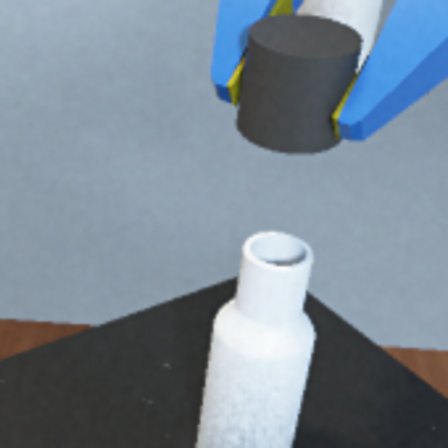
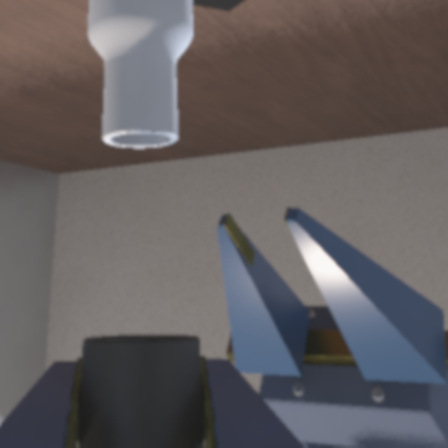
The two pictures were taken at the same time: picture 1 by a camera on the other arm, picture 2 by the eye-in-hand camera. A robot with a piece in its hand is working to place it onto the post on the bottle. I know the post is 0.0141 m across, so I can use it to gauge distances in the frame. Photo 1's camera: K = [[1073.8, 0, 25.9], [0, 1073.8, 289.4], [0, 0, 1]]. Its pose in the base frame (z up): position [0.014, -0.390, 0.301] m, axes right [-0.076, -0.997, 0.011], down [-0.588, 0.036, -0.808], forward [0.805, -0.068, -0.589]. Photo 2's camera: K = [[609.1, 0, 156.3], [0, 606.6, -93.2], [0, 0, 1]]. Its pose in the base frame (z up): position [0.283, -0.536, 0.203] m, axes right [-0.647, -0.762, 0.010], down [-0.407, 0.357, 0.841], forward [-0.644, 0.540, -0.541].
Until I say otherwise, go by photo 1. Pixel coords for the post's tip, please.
(278, 250)

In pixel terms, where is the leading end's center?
(289, 129)

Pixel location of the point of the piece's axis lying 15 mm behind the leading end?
(302, 54)

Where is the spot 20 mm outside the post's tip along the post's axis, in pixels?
(293, 165)

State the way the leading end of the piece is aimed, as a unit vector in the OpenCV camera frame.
[-0.01, 0.81, 0.59]

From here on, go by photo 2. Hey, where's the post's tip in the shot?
(140, 139)

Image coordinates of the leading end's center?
(141, 337)

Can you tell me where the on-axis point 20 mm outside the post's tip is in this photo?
(139, 263)

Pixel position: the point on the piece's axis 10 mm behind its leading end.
(141, 413)

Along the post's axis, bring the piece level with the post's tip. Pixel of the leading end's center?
(141, 146)

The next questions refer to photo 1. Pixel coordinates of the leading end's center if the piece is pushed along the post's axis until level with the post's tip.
(265, 264)

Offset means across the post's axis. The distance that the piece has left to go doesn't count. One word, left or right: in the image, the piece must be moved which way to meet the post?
right

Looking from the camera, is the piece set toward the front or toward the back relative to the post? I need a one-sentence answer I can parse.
It is set toward the front.

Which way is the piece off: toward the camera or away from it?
Toward the camera, 6 mm.

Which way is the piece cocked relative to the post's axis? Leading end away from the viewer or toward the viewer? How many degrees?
0.0°

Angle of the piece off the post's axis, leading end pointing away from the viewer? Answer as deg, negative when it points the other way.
0.0
